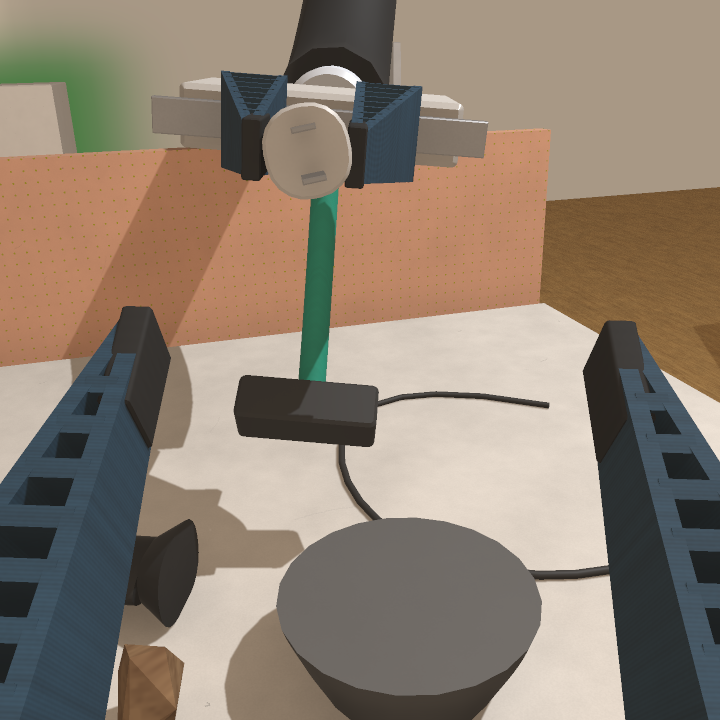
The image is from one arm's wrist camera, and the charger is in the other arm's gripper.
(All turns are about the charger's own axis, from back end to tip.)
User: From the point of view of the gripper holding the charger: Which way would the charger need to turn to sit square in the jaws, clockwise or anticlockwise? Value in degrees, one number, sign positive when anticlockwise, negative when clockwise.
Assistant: +15.8

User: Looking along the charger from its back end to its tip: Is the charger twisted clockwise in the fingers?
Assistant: yes
